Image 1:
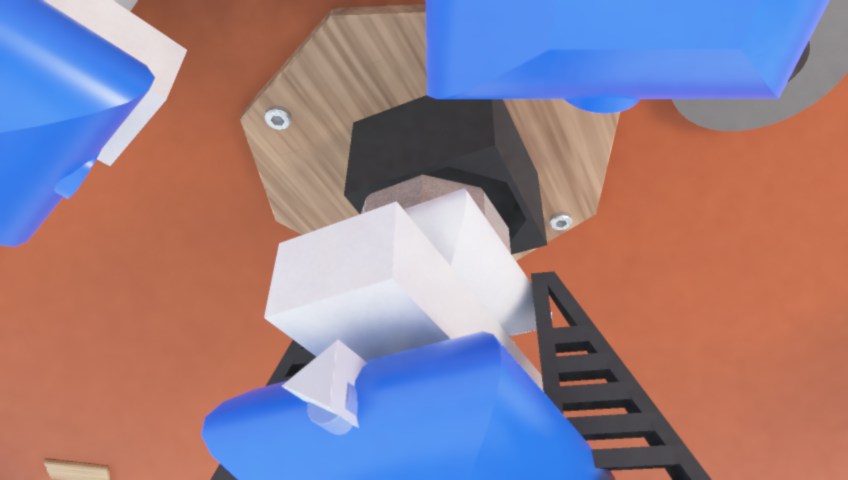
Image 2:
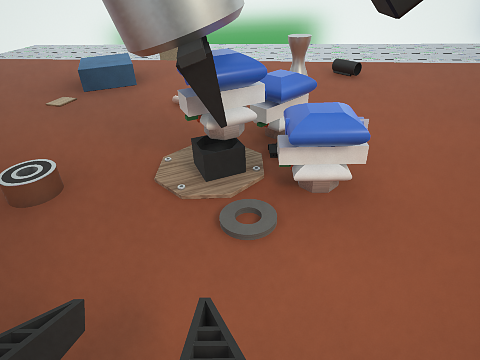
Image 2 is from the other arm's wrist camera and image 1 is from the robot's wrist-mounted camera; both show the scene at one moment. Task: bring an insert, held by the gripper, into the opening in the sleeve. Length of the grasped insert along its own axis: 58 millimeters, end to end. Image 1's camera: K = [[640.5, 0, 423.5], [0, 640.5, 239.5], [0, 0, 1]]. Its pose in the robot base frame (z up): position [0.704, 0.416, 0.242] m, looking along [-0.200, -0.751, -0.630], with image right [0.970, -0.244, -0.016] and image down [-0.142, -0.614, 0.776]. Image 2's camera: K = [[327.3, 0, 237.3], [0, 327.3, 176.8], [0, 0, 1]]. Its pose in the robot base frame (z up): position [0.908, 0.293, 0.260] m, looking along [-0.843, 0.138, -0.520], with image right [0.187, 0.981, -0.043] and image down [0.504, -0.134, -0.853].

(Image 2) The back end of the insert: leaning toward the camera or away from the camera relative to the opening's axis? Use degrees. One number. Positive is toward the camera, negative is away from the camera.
0
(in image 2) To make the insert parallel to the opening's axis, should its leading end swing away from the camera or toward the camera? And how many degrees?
0°
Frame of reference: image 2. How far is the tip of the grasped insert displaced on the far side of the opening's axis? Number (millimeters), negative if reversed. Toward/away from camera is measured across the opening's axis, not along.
+3
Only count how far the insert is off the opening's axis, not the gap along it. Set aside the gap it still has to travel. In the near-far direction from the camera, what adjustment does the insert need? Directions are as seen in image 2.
Move it nearer the camera.
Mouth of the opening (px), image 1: [449, 221]
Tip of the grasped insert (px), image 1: [430, 226]
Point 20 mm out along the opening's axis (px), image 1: [450, 300]
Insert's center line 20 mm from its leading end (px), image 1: [428, 312]
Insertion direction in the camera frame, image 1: [0.02, -0.78, 0.63]
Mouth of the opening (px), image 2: [217, 142]
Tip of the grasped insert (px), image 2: [224, 132]
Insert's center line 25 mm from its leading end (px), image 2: [222, 100]
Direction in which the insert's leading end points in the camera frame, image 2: [0.04, 0.85, 0.52]
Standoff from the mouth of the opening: 6 mm
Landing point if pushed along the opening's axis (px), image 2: [225, 139]
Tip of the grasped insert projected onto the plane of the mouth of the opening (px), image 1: [430, 202]
